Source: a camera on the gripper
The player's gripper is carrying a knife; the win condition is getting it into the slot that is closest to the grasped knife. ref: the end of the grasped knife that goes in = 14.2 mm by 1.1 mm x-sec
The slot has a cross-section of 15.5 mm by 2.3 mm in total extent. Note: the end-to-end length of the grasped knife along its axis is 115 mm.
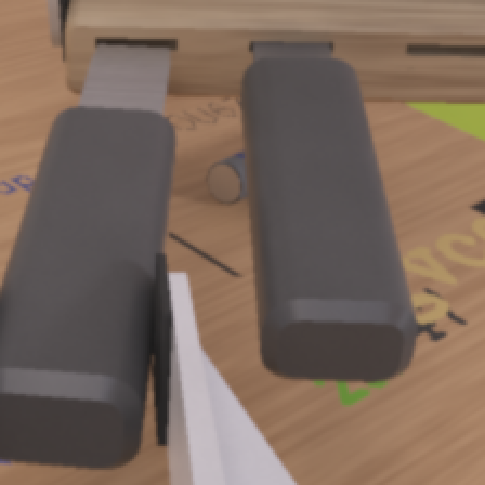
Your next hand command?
Swing the knife's rear end 3° right and 4° farther from the camera, pivoting on its tip. Then push it straight in.
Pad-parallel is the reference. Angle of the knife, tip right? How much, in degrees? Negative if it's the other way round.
+5
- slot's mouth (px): (136, 44)
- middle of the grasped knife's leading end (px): (134, 47)
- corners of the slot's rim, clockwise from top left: (95, 37), (177, 39), (177, 50), (95, 48)
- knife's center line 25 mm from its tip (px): (122, 102)
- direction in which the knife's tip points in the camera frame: [0.13, -0.53, 0.84]
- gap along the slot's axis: 2.5 mm
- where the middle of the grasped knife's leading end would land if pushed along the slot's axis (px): (134, 41)
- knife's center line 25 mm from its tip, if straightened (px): (129, 111)
